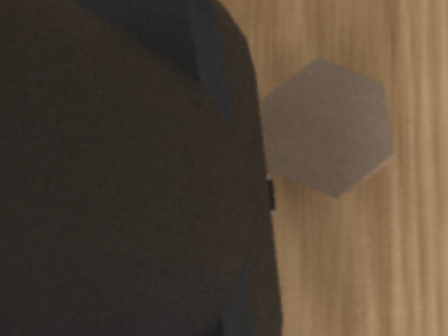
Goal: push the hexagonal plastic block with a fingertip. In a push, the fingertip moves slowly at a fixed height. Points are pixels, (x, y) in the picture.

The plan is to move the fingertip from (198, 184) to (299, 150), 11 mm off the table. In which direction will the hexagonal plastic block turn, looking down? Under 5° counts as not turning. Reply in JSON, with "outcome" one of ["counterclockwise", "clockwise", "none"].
{"outcome": "none"}
